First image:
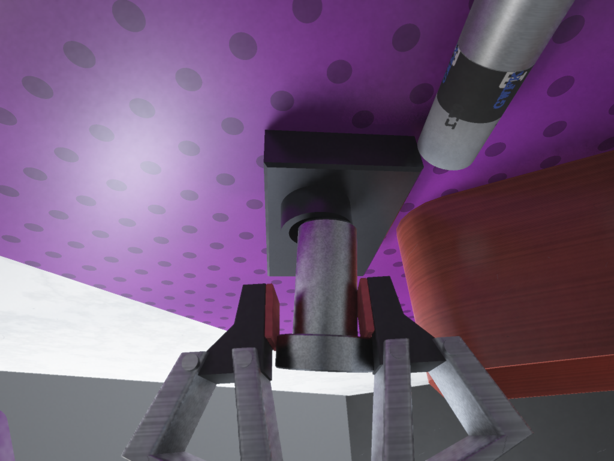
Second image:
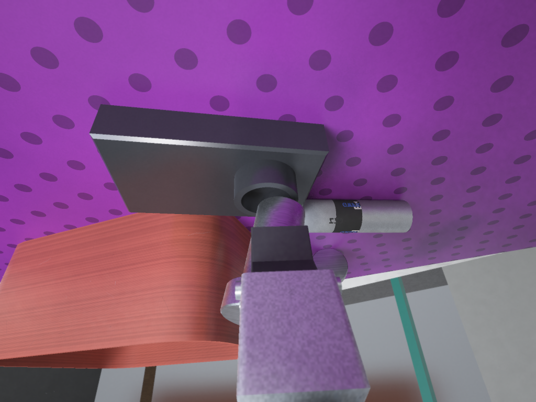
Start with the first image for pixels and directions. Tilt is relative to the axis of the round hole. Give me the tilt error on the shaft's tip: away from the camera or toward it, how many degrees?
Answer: Toward the camera, 11°
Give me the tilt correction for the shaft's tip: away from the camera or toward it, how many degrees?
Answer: Away from the camera, 11°
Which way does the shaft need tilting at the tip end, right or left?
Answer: Left
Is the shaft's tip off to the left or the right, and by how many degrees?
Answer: The right, 6°
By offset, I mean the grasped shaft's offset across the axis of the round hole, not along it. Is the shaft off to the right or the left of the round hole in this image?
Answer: The right
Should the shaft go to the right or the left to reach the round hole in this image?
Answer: The left
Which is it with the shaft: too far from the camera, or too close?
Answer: Too close to the camera, 7 mm.
